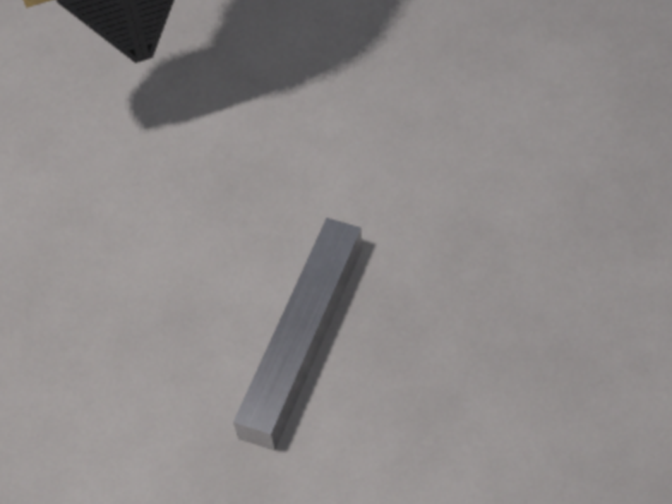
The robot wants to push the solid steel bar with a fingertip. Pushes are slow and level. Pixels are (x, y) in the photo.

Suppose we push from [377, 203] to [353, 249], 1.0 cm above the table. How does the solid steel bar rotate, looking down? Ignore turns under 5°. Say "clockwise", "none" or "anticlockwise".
none
